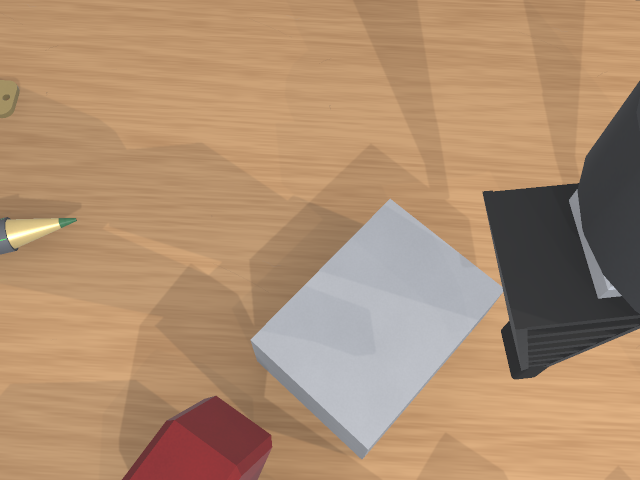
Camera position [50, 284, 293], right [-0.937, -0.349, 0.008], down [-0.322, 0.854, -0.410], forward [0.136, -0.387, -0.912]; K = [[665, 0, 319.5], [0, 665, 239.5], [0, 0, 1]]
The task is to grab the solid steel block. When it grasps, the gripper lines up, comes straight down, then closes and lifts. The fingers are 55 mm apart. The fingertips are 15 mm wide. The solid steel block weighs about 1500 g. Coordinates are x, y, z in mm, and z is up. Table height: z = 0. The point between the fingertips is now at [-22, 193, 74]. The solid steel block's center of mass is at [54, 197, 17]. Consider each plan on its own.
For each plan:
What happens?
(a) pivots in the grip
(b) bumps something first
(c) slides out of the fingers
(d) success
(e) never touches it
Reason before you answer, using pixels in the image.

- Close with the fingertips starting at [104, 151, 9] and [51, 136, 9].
Open fingertips: [306, 209] and [421, 217]
Their height above the table: 9 mm
Way in: clear.
The fingers overlap it by 26 mm from their tips.
They meet a corner or a slope.
That's too steep for friction to hold.
Answer: c

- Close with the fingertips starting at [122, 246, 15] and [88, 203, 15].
Open fingertips: [185, 378] and [298, 312]
Their height above the table: 15 mm
Way in: a finger hits the solid steel block at [323, 303].
Answer: b
